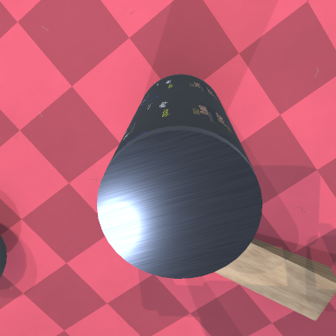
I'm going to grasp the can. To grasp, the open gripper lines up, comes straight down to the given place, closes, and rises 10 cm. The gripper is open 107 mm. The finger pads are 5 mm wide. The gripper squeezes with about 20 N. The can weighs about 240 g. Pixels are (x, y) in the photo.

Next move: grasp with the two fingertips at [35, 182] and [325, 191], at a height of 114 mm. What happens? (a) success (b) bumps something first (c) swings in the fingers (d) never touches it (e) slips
a
